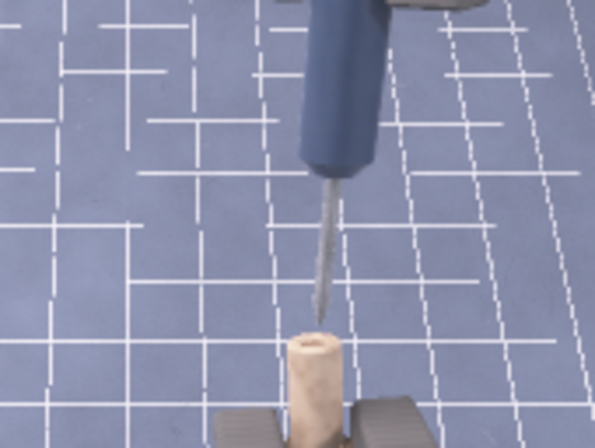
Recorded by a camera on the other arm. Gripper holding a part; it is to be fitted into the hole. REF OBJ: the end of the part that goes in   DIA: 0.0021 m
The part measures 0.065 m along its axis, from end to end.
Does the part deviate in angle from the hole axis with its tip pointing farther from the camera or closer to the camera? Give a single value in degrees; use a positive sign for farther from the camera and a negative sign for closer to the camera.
2
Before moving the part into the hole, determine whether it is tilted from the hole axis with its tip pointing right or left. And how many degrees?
7° left
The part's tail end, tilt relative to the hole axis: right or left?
right
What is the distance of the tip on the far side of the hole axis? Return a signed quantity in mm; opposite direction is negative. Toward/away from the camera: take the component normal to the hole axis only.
-4.3
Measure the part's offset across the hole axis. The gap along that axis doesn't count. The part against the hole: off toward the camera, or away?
toward the camera
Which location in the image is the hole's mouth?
(314, 341)
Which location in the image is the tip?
(319, 325)
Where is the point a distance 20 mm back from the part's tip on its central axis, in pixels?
(334, 172)
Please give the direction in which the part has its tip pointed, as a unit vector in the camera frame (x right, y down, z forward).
[-0.04, 0.86, 0.50]
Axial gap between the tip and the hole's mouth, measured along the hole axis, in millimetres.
3.6 mm
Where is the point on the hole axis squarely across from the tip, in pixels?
(313, 315)
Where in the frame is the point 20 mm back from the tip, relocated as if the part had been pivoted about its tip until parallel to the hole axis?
(315, 171)
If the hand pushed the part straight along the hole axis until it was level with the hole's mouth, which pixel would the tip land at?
(319, 352)
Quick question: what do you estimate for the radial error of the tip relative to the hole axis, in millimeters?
4.4
